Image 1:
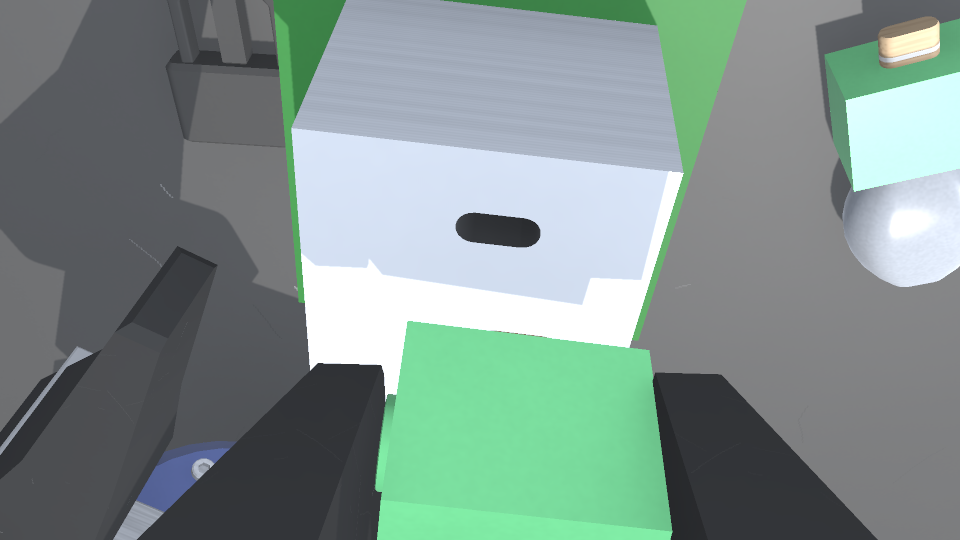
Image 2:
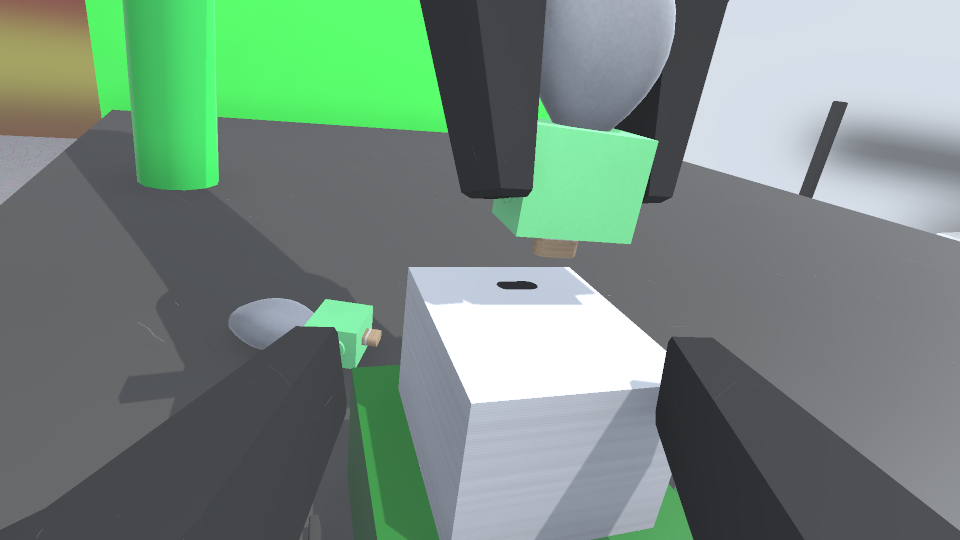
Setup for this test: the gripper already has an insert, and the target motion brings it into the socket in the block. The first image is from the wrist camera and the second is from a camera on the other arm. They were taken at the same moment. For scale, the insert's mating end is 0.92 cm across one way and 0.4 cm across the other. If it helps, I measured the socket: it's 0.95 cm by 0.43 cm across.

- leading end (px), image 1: (517, 345)
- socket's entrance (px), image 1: (498, 230)
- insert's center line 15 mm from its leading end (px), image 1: (515, 462)
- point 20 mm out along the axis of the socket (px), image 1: (485, 367)
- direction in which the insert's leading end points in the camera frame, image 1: [0.04, -0.67, 0.74]
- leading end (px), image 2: (553, 254)
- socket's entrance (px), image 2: (517, 285)
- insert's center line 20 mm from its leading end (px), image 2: (574, 155)
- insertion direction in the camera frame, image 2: [-0.13, 0.92, 0.37]
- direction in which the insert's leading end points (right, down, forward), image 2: [-0.15, 0.92, 0.35]
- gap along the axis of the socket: 10 mm
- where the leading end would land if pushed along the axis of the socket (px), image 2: (544, 299)
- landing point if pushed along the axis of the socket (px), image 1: (520, 280)

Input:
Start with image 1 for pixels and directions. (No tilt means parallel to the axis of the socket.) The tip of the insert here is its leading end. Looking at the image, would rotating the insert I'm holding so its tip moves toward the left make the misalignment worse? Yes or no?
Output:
Yes

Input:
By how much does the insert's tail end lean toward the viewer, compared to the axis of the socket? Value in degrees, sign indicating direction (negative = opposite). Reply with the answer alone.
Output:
0.5

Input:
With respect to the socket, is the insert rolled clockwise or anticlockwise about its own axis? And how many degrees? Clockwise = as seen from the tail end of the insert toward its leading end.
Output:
2.5 degrees clockwise

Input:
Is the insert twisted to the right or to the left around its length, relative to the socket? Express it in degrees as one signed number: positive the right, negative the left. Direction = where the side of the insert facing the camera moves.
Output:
2.5

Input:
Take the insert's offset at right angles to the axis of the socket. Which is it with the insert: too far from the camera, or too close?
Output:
Too far from the camera, 7 mm.

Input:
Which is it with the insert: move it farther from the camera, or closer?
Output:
Move it closer to the camera, 7 mm.

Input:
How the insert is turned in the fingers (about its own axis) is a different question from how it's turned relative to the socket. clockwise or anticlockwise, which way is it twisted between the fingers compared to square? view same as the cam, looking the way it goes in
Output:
clockwise

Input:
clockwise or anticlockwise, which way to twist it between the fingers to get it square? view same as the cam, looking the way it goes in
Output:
anticlockwise

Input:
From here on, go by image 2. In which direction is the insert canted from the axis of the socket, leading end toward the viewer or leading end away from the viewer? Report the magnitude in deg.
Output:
1.3 degrees toward
